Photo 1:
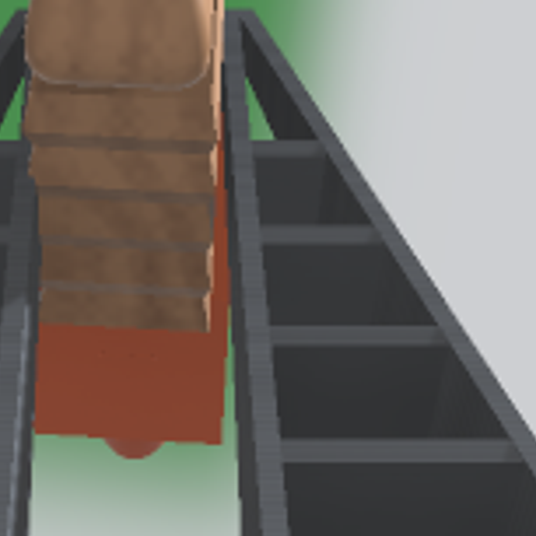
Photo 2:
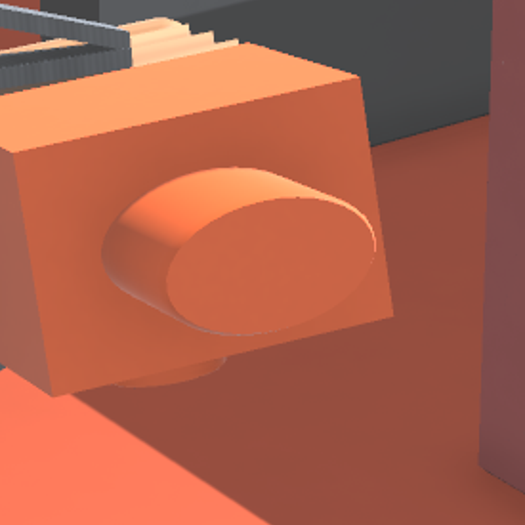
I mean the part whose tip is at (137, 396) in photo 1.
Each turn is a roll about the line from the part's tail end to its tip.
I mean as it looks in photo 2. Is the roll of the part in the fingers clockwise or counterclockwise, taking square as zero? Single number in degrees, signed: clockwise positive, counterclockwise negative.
-4.0
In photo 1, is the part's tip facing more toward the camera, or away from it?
away
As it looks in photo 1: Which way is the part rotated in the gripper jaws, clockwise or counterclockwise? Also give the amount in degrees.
clockwise, 4.0°
